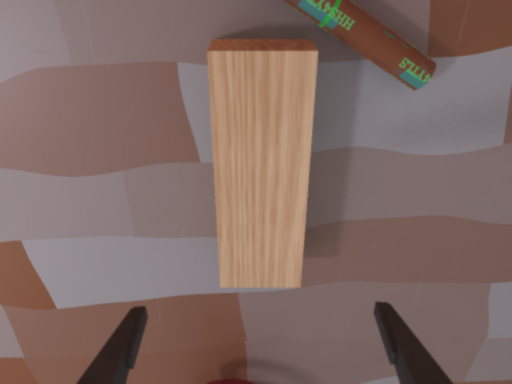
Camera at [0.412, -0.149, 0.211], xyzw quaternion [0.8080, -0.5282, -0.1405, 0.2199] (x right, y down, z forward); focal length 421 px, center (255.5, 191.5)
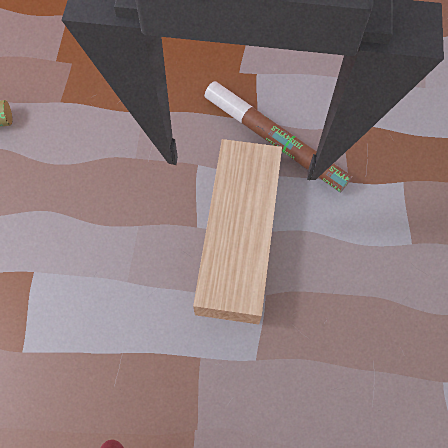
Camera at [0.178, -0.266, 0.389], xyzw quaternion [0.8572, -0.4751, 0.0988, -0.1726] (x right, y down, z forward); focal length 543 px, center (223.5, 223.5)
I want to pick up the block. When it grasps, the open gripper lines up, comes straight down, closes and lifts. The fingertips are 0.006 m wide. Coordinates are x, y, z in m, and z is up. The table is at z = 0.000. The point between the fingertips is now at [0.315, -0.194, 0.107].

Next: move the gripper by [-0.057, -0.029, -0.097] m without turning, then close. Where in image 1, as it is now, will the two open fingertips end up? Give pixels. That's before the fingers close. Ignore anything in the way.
[200, 267] and [325, 265]

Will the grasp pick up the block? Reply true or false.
true
